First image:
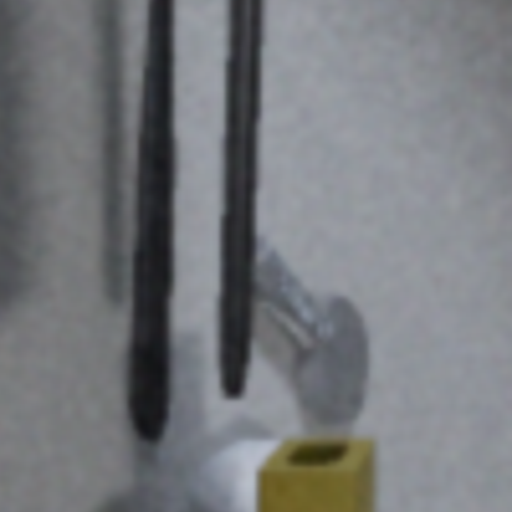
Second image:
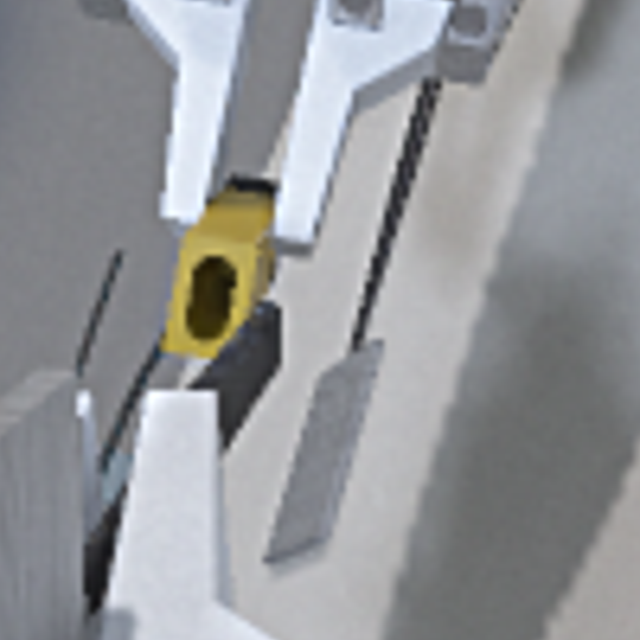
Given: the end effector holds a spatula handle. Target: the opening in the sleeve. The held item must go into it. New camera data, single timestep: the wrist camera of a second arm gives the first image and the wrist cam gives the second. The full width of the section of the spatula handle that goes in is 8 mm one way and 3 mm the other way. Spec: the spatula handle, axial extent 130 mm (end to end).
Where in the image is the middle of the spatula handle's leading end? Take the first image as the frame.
(233, 393)

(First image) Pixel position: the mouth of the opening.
(318, 453)

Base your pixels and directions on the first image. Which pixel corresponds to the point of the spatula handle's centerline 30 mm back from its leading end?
(244, 64)

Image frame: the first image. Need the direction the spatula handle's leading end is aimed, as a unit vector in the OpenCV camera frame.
[-0.06, 0.99, 0.11]

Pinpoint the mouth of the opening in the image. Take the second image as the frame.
(210, 298)

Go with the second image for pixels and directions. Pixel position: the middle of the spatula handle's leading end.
(273, 330)

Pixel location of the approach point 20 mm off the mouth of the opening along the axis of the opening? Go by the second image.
(187, 338)

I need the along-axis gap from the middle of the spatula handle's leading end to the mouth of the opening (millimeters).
5.3 mm

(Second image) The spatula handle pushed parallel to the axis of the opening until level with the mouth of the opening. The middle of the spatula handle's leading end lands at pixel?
(277, 319)

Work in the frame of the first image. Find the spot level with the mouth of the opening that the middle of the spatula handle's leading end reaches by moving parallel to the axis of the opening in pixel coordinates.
(234, 450)

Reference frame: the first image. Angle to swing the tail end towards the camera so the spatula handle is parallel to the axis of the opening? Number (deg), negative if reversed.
-2

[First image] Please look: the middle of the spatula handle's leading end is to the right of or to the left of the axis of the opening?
left

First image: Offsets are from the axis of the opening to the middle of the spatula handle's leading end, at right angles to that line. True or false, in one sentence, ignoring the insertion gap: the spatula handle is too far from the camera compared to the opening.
True, it is too far from the camera.

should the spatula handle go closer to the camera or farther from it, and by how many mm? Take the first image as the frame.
closer to the camera, 2.6 mm

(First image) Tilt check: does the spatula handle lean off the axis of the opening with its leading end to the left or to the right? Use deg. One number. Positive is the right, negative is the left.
-3

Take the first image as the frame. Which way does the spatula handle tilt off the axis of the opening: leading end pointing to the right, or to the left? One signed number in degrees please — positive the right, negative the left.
-3

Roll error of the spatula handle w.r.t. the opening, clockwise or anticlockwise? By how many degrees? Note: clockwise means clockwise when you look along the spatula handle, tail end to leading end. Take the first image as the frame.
anticlockwise, 12°

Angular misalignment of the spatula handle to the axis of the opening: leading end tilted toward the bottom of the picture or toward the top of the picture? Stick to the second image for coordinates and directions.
down

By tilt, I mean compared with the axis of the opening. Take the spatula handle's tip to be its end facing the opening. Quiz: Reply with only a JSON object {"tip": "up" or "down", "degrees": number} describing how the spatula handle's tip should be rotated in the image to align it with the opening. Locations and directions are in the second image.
{"tip": "up", "degrees": 2}
